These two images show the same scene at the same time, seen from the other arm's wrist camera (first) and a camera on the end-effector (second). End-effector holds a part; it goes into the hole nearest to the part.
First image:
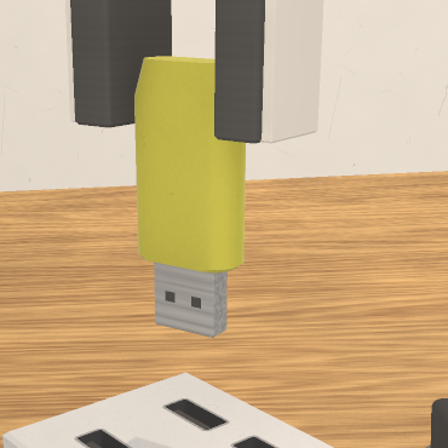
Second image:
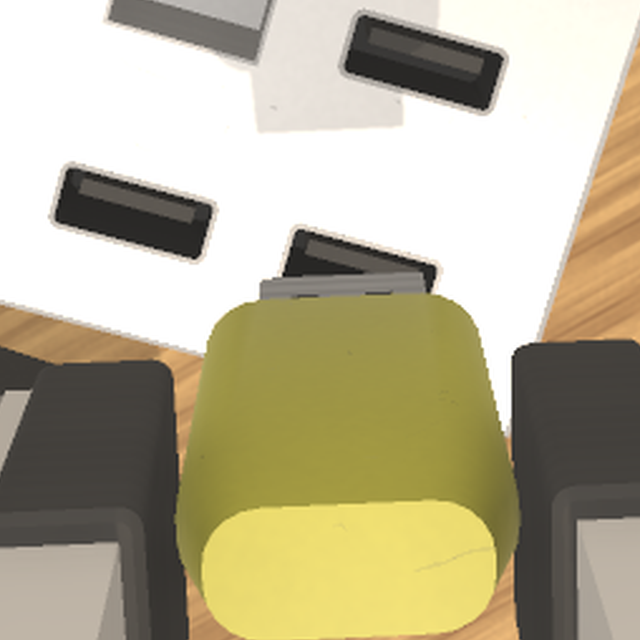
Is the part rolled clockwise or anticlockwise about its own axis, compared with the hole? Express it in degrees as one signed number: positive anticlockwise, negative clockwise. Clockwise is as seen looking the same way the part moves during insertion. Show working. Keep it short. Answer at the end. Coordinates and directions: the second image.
Across its leading end, its midline runs from [261, 306] to [423, 299]
Matched to the hole, that would run from [264, 281] to [420, 324]
So it's rolled about 18° anticlockwise
Final answer: 18
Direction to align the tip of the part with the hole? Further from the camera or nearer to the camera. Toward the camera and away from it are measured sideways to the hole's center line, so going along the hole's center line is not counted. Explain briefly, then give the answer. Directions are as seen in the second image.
The second image: leading end at [342, 303], hole at [359, 274]
The first image: leading end at [190, 327], hole at [195, 414]
Let g be the gap along the axis, d the offset away from the second image's camera, and s the offset to the right in the second image
s ≈ -1.5 mm
In the second image it looks 2.0 mm out along the axis: 0.3 g + 0.96 d + 0.02 s = 2.0
In the first image it looks 14.8 mm out along the axis: 0.89 g + 0.38 d + 0.23 s = 14.8
Solving: g = 18.6 mm, d = -3.7 mm
Final answer: Further
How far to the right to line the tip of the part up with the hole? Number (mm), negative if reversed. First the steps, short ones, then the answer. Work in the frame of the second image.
Leading end at [342, 303], hole at [359, 274]
Gap along the axis ≈ 18.5 mm
Pushed straight in, it lands at [338, 234]
Its miss has a component of 18.1 px to the left
Scale that way ≈ 11.98 px/mm
Offset = 18.1 / 11.98 = 1.5 mm
Final answer: 1.5
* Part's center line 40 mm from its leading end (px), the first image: [189, 87]
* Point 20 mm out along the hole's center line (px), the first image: [193, 311]
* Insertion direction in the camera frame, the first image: [-0.01, 0.94, 0.33]
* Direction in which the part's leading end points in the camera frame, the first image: [-0.02, 0.94, 0.34]
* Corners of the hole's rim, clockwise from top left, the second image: [296, 227], [439, 266], [422, 320], [279, 282]
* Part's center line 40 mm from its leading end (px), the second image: [348, 535]
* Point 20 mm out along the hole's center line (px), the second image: [367, 354]
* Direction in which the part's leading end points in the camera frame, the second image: [-0.04, -0.21, 0.98]
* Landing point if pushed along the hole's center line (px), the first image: [192, 424]
